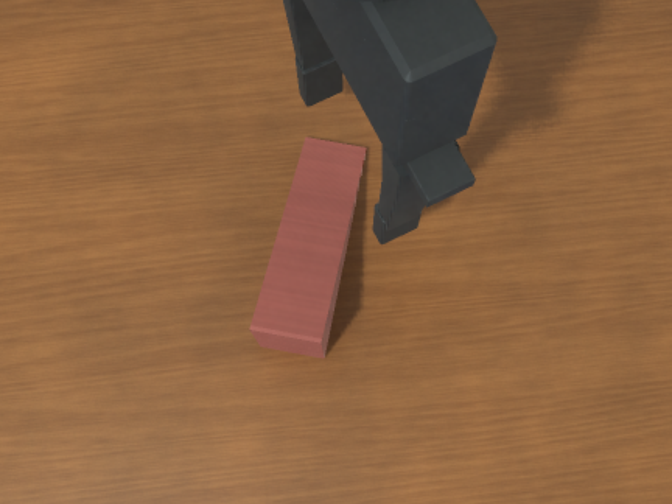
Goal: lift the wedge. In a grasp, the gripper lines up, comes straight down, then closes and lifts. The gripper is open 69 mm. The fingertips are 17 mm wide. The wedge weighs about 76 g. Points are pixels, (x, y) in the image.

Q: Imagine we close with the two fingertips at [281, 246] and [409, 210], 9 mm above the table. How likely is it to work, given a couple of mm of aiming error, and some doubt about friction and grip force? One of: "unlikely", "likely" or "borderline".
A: unlikely
